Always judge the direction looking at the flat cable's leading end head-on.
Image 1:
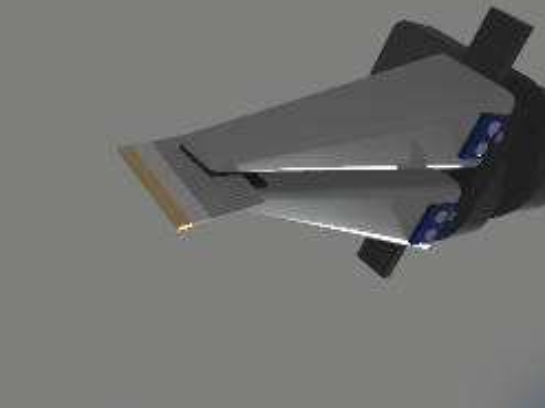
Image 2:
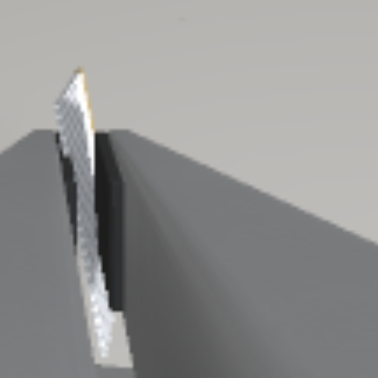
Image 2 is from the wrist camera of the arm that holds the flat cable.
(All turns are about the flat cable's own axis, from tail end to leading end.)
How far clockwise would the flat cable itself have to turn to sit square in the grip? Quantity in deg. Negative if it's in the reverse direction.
-11
